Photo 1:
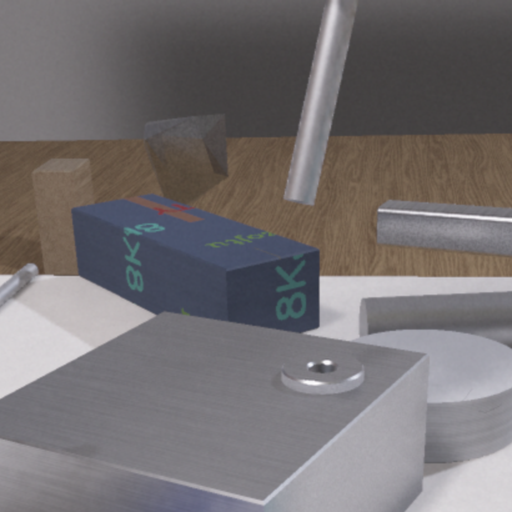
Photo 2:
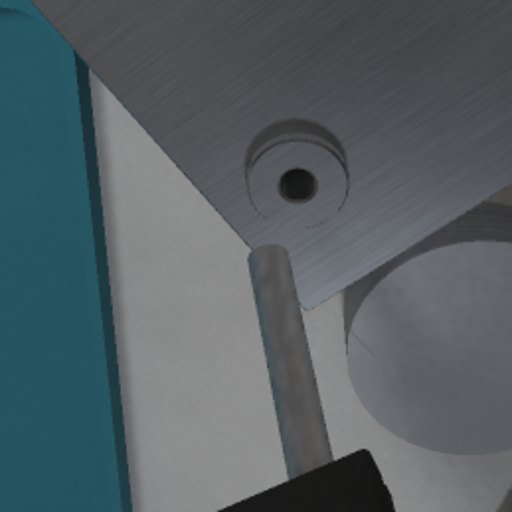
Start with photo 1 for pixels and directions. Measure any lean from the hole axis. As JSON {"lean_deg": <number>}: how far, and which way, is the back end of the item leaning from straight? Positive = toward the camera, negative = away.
{"lean_deg": -18}
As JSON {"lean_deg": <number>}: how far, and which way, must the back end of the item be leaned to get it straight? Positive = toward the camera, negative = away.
{"lean_deg": 18}
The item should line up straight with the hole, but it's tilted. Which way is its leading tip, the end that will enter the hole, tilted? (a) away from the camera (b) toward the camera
b
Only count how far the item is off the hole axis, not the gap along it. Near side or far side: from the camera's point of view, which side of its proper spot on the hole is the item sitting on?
Near side
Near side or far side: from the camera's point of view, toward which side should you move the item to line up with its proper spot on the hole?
Far side
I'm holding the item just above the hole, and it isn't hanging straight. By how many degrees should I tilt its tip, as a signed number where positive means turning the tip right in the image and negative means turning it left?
13°
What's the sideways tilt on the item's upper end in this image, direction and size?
Right, 13°
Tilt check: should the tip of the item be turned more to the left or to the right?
right
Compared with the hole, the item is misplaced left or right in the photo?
Left
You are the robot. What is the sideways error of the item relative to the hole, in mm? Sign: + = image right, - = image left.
-5 mm
